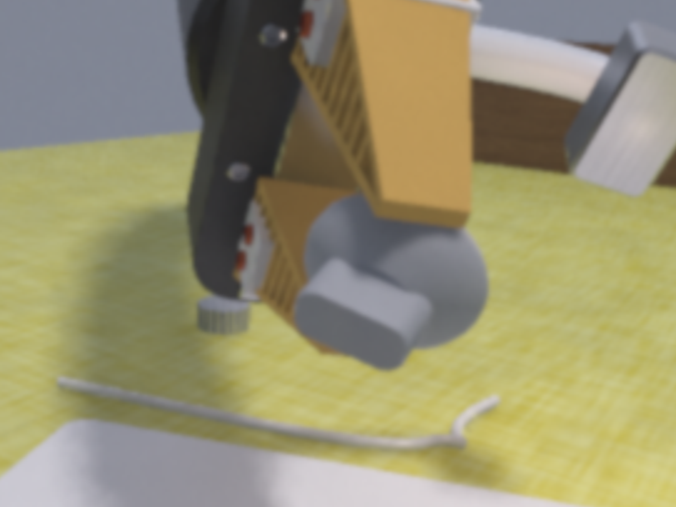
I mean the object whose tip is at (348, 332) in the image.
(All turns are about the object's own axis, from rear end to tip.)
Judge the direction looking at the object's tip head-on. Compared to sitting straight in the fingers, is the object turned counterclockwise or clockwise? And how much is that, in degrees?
counterclockwise, 4.1°
